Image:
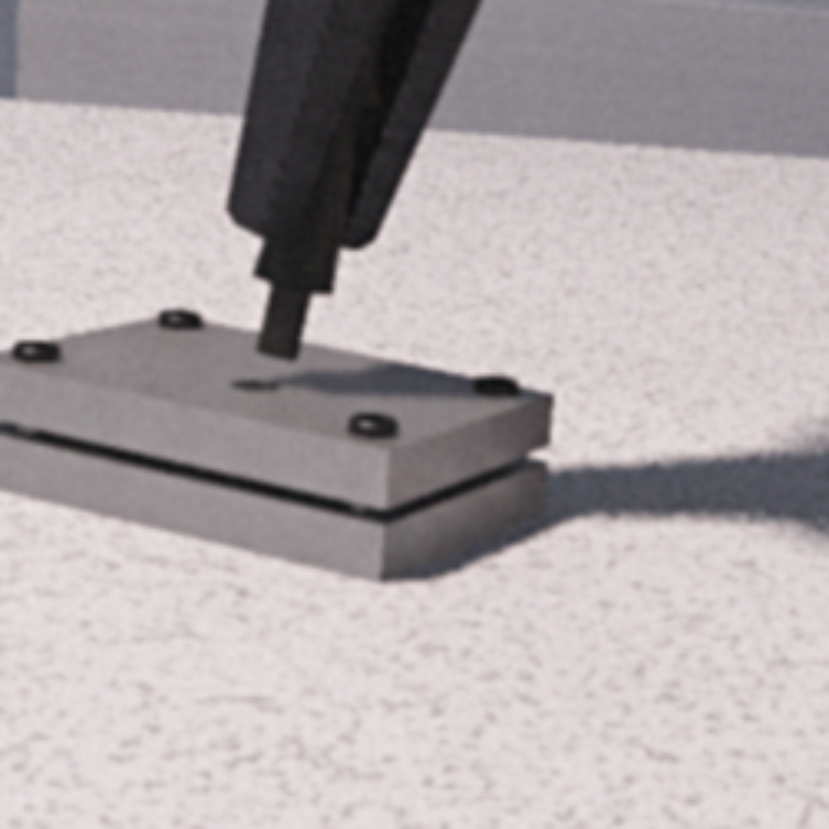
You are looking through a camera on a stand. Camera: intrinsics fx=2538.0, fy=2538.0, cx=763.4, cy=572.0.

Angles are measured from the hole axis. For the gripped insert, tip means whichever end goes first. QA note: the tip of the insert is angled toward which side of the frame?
Left

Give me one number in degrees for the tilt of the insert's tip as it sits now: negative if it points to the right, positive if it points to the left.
+10°

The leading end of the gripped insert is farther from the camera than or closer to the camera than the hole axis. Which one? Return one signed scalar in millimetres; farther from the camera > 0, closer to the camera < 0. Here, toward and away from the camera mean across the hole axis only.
+2.3

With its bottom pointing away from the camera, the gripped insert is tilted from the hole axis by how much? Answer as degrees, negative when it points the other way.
-4
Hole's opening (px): [255, 386]
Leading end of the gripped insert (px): [276, 355]
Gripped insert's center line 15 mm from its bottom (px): [304, 235]
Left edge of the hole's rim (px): [230, 384]
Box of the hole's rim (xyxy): [230, 380, 280, 391]
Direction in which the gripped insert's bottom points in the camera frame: [-0.26, 0.95, 0.18]
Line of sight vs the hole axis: 77°
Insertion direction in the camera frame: [-0.11, 0.95, 0.28]
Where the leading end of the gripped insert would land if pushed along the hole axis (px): [274, 382]
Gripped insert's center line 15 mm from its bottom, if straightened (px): [283, 233]
